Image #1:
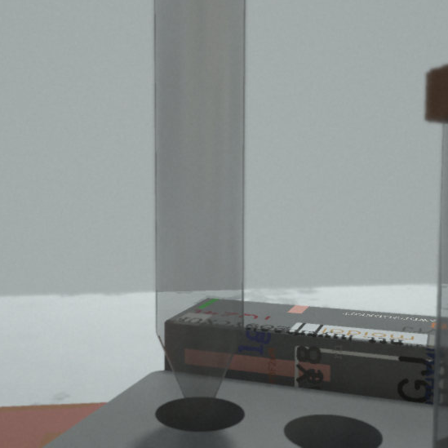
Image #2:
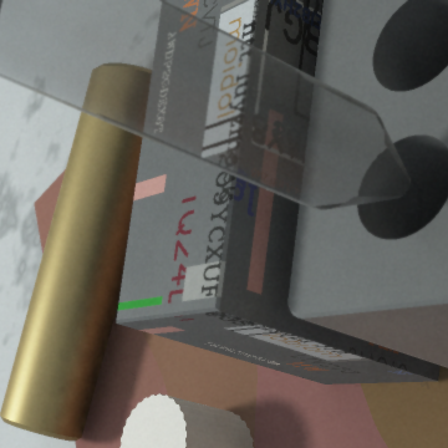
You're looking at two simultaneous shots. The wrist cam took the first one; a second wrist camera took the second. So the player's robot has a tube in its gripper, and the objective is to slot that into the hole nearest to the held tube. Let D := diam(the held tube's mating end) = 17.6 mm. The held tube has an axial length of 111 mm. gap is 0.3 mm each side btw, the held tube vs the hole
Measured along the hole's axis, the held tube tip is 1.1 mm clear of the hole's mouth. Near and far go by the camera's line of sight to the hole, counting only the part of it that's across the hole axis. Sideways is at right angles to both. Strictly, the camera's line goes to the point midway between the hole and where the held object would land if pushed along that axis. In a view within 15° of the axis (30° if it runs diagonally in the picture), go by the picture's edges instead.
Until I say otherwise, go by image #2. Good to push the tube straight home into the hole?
Yes. It's lined up and straight, so slide it straight in.
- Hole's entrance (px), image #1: (200, 413)
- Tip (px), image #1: (199, 407)
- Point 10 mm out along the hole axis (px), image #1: (200, 364)
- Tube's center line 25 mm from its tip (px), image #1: (199, 284)
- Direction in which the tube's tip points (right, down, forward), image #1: [0.00, 1.00, 0.09]
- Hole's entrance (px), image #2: (403, 187)
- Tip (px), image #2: (398, 185)
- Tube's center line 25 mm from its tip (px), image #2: (296, 137)
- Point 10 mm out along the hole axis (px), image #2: (364, 169)
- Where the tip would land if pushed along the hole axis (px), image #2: (403, 187)
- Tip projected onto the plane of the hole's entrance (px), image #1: (199, 412)
